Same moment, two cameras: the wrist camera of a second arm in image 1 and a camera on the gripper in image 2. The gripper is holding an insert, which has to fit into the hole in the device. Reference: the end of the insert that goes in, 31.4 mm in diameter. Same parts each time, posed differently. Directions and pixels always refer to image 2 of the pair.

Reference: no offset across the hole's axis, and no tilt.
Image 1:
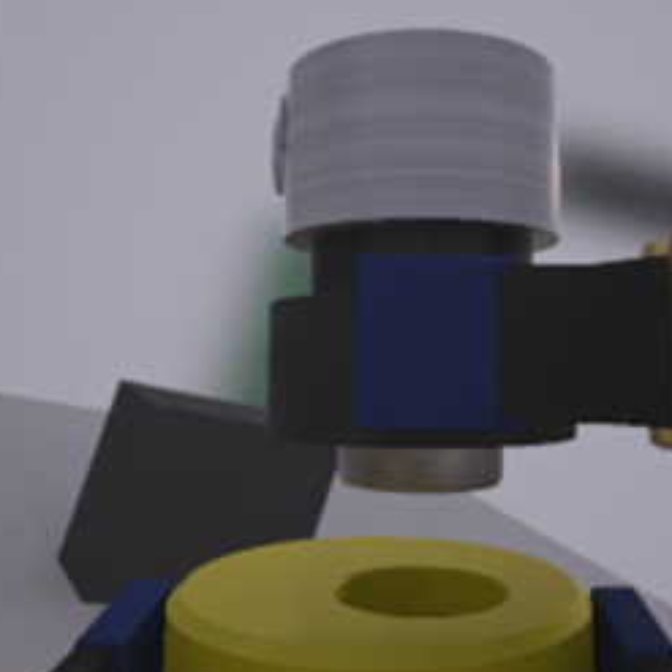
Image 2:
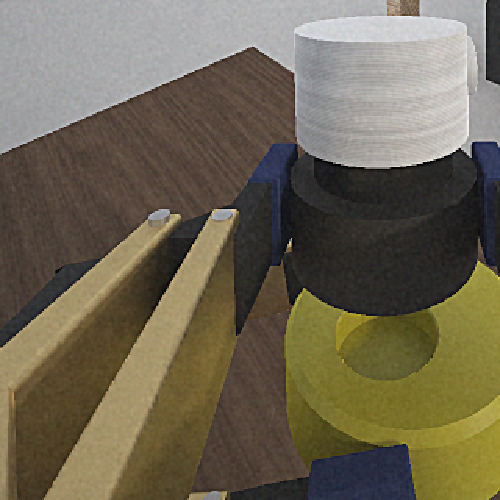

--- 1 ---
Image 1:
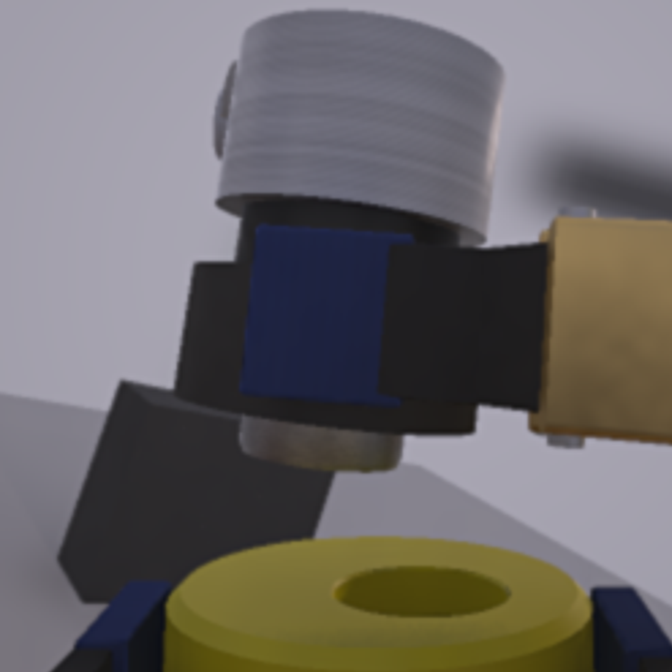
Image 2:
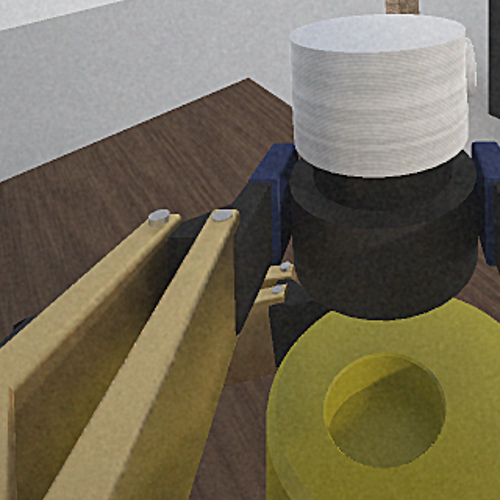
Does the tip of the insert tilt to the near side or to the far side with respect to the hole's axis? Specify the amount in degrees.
far side, 7°

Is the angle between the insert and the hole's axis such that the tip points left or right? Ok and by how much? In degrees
right, 1°

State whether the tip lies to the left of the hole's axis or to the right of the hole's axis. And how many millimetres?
right, 1.3 mm

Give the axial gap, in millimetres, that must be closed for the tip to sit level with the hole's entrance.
23.7 mm

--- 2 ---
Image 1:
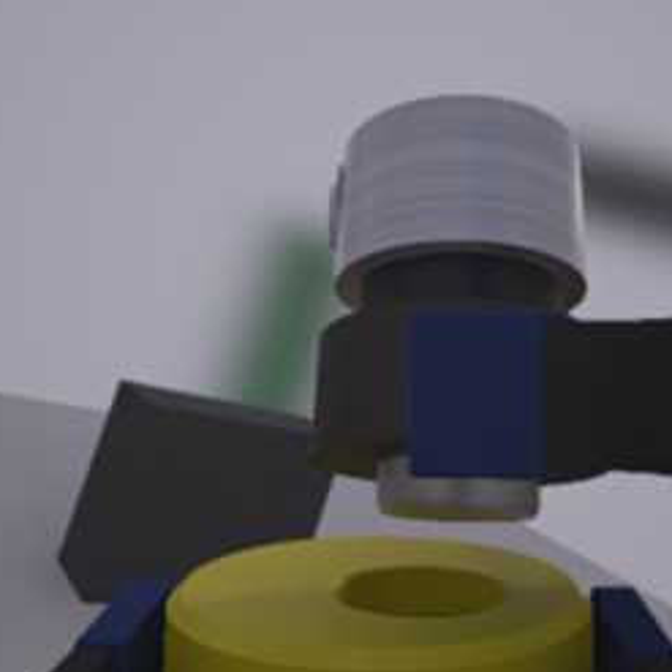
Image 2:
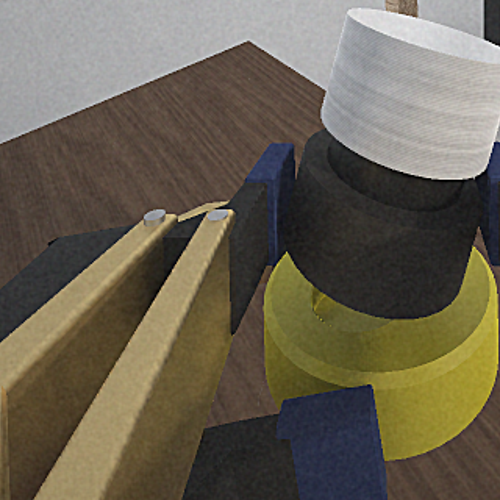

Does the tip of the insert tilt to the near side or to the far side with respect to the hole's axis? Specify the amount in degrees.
far side, 2°

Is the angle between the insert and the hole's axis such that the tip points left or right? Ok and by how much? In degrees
left, 16°

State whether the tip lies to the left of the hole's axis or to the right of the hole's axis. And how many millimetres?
right, 2.2 mm

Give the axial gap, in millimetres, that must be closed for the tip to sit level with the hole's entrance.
12.9 mm
